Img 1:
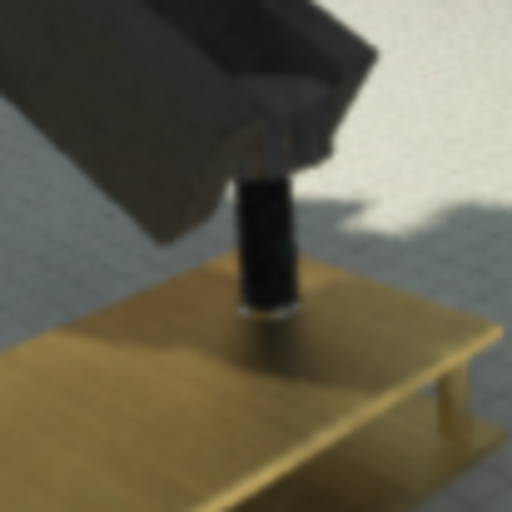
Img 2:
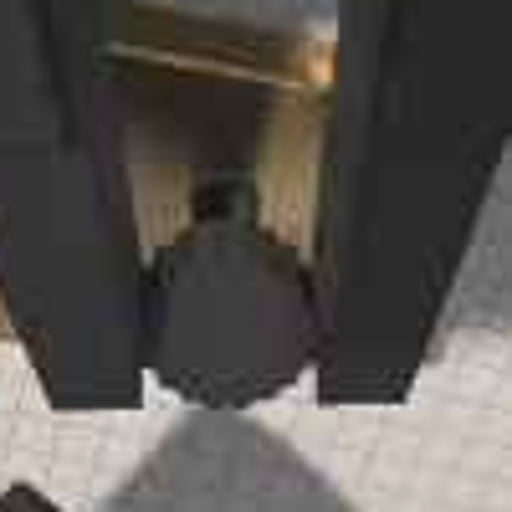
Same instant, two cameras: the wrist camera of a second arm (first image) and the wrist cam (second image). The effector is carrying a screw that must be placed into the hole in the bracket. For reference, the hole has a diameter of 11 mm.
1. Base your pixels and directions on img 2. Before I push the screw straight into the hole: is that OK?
Yes. It's lined up and straight, so push it straight in.
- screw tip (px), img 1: (270, 300)
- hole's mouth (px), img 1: (268, 302)
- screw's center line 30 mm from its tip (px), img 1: (257, 118)
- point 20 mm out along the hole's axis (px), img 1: (259, 181)
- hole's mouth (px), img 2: (224, 201)
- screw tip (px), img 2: (224, 206)
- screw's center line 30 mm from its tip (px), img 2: (227, 321)
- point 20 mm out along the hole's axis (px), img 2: (226, 274)
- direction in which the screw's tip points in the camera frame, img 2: [-0.04, -0.64, 0.77]
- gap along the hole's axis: 0.5 mm
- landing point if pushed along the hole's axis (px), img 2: (224, 204)
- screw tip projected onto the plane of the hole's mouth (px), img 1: (270, 302)
